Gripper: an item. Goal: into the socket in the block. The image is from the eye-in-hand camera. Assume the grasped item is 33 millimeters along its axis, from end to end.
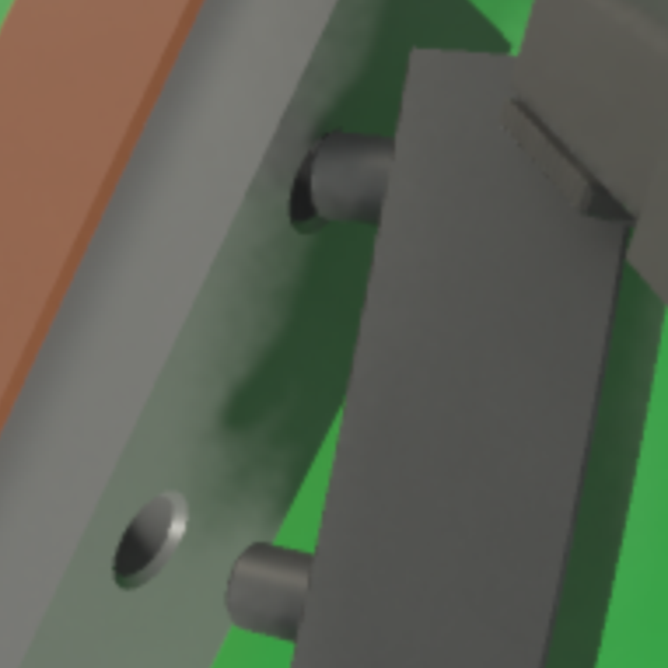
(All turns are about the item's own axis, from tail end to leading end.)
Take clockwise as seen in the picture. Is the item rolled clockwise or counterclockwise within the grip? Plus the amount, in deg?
clockwise, 21.3 degrees
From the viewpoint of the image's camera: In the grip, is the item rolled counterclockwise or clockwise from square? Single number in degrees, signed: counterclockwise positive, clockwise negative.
-21.3
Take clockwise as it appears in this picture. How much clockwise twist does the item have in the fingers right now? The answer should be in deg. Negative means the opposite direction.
21.3
